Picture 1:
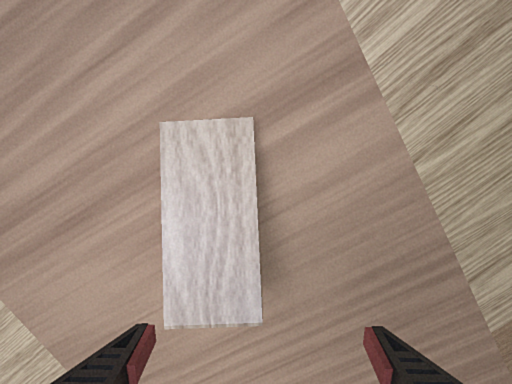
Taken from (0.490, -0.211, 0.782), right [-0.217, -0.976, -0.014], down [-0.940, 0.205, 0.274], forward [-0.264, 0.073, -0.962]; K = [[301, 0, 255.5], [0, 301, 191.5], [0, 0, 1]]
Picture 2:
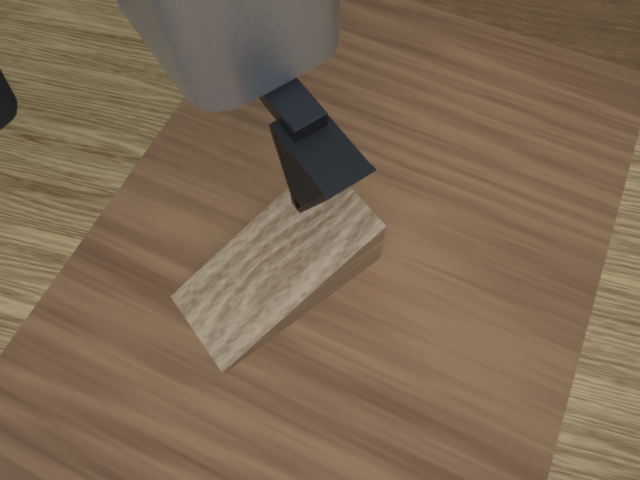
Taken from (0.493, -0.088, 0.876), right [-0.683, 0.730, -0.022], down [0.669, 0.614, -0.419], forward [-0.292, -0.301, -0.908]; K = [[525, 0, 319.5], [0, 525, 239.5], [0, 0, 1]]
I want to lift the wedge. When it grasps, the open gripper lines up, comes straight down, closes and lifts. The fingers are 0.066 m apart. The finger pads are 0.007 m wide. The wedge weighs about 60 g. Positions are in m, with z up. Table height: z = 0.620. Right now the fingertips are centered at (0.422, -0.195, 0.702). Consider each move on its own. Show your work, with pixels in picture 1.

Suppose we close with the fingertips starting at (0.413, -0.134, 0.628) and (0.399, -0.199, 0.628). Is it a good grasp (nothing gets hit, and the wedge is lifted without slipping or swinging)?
Open fingertips: (159, 270) and (273, 271)
Their height above the table: 0.008 m
Way in: clear.
The fingers overlap it by 0.028 m from their tips.
Width at the pads: 0.048 m
Once gripped, the pads press on it head-on.
Weight: about 60 g
Center of mass: (214, 240), 0.022 m horizontally from the middle of where it's gripped
The pads can hold that.
Answer: Yes.

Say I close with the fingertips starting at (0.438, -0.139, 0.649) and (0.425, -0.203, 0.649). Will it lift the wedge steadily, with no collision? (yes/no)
Open fingertips: (138, 248) and (274, 246)
Their height above the table: 0.029 m
Way in: clear.
Between the pads: nothing. They close 0.003 m short of it.
Answer: no

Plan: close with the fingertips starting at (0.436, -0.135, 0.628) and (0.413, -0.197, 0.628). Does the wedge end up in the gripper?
Open fingertips: (149, 235) and (266, 249)
Their height above the table: 0.008 m
Way in: clear.
The fingers overlap it by 0.023 m from their tips.
Width at the pads: 0.049 m
Once gripped, the pads press on it about 10° from head-on.
Weight: about 60 g
Center of mass: (214, 240), 0.005 m horizontally from the middle of where it's gripped
The pads can hold that.
Answer: Yes.
